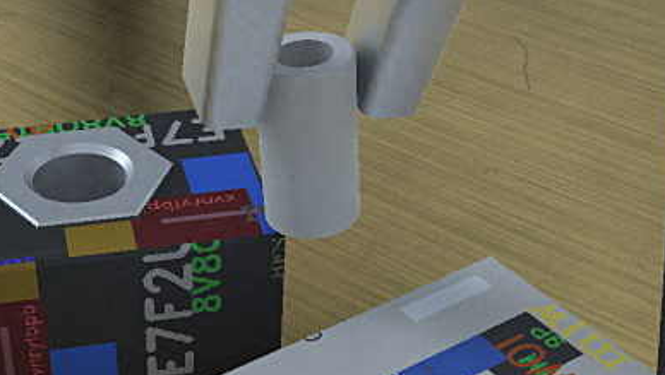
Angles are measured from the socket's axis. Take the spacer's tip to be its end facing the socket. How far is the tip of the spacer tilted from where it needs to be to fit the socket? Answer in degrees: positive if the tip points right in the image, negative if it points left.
+5.3°

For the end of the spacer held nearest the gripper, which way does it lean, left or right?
left

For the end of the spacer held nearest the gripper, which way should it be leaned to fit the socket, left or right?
right

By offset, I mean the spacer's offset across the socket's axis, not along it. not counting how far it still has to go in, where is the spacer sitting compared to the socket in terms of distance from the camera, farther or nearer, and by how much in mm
nearer, 12.9 mm

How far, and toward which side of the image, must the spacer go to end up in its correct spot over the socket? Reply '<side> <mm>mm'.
left 34.5mm
